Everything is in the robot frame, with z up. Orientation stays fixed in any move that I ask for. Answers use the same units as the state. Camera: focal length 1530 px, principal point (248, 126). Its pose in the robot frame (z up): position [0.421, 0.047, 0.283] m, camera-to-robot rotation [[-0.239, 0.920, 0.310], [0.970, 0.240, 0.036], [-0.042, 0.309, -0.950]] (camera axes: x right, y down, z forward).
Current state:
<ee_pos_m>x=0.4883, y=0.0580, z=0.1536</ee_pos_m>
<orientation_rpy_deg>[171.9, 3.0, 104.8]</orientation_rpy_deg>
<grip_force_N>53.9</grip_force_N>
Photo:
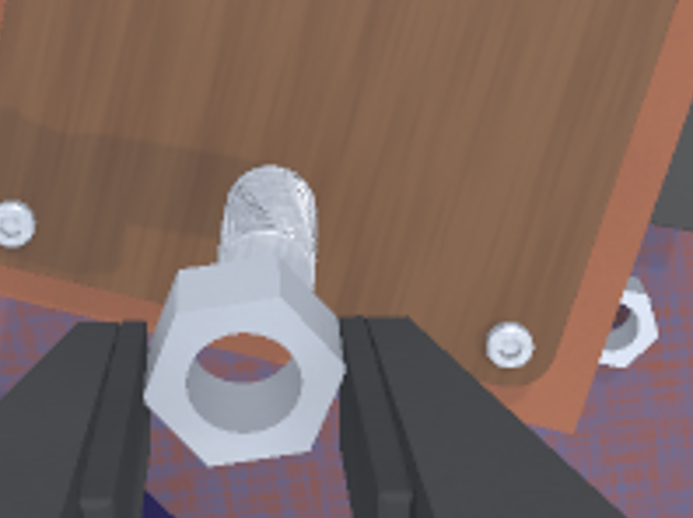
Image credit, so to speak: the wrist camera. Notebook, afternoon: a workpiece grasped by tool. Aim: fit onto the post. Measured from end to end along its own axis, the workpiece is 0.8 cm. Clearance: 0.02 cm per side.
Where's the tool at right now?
x=0.4883, y=0.0580, z=0.1536
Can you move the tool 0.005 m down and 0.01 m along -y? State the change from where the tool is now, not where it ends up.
x=0.0000, y=-0.0100, z=-0.0050
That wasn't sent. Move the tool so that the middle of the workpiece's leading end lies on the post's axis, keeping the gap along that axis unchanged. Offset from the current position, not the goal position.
x=-0.0032, y=0.0011, z=0.0000
